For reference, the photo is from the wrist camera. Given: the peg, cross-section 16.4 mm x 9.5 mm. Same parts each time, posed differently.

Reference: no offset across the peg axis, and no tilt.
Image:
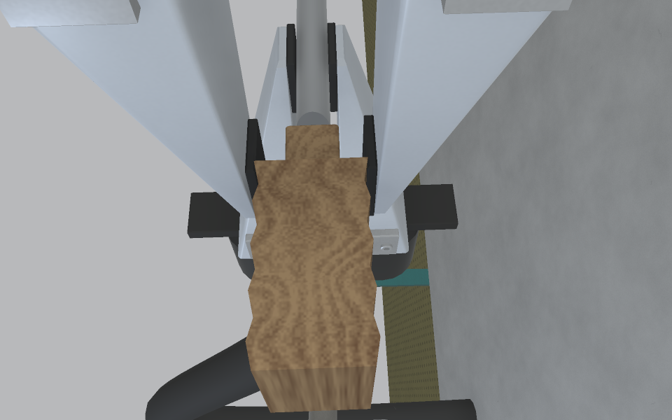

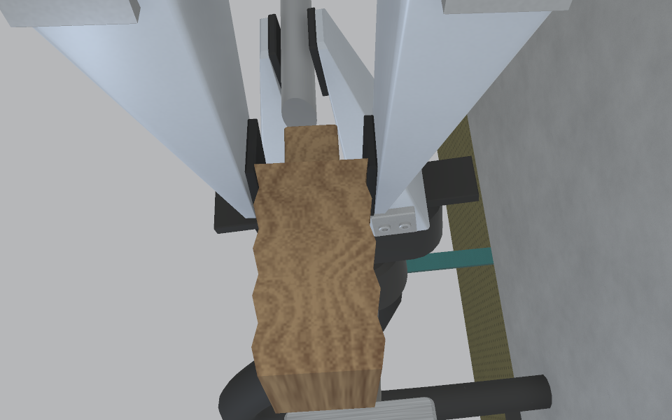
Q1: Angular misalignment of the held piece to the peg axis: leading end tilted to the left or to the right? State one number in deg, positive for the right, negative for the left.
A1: 0
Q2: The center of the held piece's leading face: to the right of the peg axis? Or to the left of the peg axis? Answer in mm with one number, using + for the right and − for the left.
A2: 3
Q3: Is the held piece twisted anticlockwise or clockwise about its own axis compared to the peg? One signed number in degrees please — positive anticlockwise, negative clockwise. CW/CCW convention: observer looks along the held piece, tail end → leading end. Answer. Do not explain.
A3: -8
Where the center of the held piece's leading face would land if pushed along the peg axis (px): (311, 115)
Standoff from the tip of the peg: 11 mm

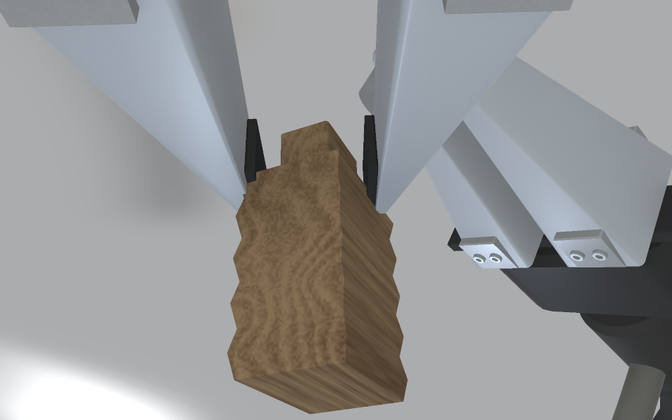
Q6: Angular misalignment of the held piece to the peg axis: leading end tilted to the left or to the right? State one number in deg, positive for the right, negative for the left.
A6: -27
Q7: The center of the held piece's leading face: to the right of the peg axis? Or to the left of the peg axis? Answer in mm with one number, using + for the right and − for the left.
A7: -8
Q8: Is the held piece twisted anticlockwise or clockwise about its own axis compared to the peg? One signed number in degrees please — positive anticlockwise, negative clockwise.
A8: -25
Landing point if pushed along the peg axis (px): (359, 87)
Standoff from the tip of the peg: 23 mm
